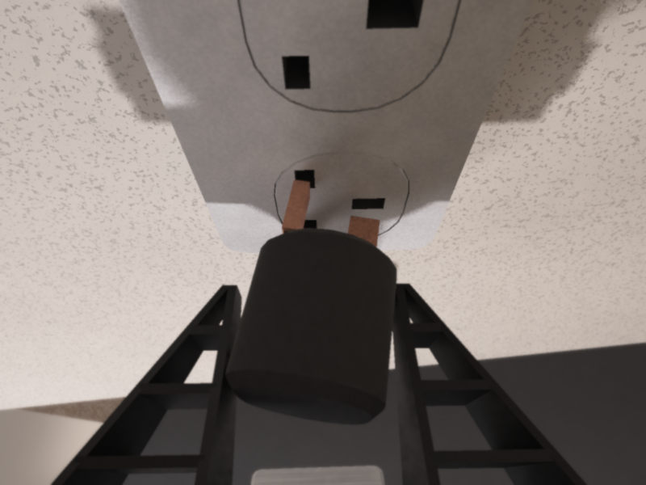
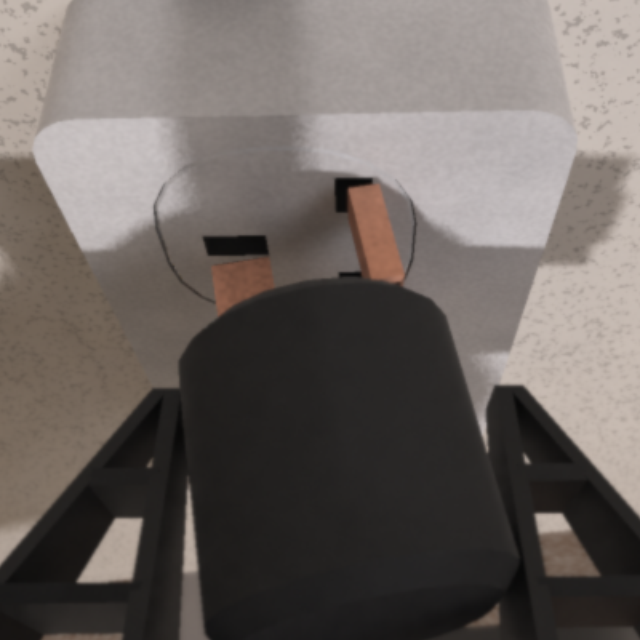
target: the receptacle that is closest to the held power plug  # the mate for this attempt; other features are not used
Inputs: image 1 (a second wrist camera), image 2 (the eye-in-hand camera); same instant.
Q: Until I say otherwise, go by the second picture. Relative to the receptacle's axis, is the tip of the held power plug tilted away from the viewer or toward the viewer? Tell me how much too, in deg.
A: Away, 1 degree
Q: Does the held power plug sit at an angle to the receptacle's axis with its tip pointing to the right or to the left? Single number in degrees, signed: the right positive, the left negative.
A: -10
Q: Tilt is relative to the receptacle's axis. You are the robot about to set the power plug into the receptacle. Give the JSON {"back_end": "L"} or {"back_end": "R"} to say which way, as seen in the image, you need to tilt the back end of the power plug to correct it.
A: {"back_end": "L"}
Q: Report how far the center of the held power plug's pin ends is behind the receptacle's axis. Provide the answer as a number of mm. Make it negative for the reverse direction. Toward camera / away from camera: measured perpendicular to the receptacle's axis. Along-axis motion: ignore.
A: -1.4
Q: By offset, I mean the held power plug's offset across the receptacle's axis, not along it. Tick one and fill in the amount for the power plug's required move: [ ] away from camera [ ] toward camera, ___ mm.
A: Away from camera, 1.4 mm
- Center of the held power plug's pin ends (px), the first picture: (337, 216)
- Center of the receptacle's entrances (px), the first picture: (341, 204)
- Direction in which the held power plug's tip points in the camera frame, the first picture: [0.17, -0.85, 0.50]
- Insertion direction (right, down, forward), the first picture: [-0.01, -0.86, 0.51]
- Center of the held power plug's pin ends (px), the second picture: (294, 258)
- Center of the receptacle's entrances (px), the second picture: (288, 244)
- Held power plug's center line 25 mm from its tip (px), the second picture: (326, 420)
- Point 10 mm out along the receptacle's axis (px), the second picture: (286, 304)
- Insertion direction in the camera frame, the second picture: [-0.01, -0.86, 0.51]
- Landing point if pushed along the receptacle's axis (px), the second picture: (295, 239)
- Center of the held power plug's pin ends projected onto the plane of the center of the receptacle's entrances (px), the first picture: (337, 207)
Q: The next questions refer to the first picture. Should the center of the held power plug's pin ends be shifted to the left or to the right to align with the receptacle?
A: Right
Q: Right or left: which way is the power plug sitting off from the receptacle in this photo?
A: left
